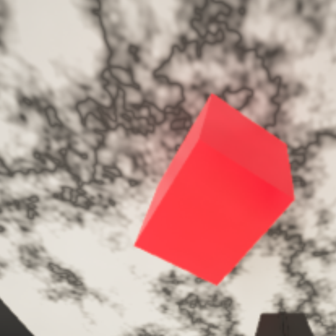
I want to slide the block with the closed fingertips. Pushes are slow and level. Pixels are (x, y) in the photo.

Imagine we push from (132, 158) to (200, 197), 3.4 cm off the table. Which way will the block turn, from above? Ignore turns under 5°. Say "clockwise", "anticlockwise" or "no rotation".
no rotation
